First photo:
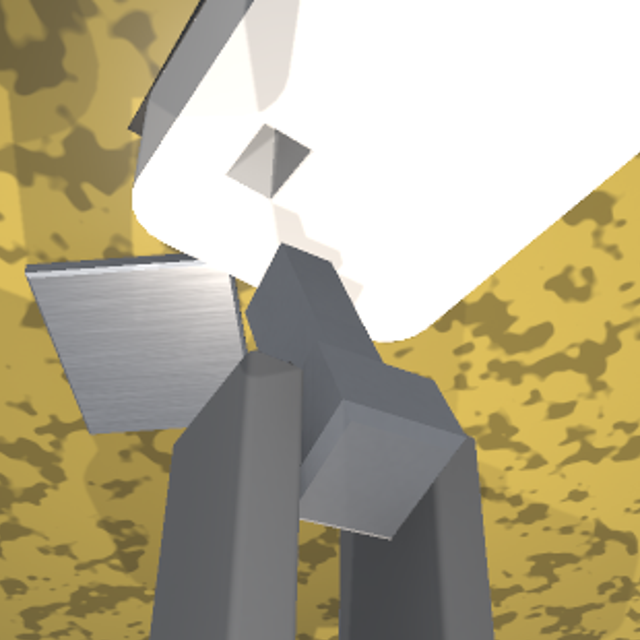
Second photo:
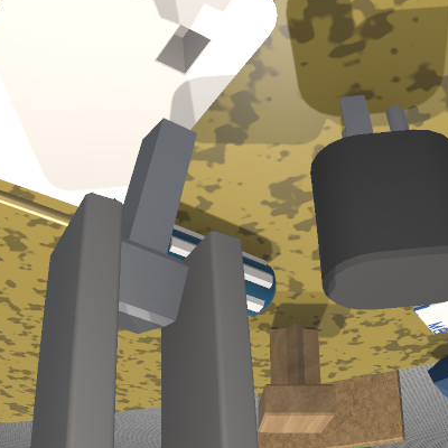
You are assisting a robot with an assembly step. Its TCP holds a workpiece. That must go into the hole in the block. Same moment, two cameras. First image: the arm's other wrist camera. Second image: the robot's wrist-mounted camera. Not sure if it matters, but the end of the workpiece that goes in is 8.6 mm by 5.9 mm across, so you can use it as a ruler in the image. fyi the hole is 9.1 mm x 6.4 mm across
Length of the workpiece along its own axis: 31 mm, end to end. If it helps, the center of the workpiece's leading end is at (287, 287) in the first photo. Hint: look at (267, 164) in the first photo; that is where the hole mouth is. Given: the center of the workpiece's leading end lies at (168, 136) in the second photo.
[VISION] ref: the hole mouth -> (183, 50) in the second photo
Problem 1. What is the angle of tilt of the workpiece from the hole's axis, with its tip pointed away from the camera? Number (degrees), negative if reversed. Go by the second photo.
-16
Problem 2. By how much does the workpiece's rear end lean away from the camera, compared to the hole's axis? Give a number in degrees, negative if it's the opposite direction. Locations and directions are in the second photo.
+16
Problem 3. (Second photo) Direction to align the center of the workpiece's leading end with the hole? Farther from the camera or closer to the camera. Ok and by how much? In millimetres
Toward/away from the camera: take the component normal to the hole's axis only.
2.4 mm closer
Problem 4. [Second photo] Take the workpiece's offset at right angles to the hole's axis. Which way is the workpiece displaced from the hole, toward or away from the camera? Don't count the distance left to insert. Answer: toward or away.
away
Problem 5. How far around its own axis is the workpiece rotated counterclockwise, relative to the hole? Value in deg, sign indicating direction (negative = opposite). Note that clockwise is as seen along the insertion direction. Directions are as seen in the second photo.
+4
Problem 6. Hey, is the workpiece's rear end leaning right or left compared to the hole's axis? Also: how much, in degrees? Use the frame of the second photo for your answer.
15 deg left
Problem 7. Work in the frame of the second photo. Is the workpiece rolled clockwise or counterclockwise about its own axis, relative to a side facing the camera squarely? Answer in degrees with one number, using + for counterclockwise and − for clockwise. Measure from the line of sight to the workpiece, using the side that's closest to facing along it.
-17
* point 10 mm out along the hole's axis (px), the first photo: (263, 224)
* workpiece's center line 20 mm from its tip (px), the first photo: (337, 401)
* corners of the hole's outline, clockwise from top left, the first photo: (265, 124), (311, 151), (270, 201), (225, 176)
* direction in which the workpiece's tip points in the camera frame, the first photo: [-0.25, -0.67, 0.70]
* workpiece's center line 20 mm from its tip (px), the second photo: (138, 249)
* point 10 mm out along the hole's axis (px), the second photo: (185, 81)
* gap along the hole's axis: 21.7 mm
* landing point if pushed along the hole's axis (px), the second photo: (167, 61)
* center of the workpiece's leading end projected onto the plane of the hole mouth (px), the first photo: (293, 148)
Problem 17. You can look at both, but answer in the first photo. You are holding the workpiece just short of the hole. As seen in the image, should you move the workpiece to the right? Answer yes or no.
No
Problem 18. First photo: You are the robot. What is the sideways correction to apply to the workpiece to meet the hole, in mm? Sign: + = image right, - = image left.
-2.9 mm
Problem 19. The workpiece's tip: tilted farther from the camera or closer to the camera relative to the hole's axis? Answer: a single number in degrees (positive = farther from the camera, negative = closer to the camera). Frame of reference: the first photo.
+17
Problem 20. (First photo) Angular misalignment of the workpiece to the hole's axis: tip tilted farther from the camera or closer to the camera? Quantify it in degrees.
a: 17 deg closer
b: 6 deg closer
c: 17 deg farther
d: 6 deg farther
c
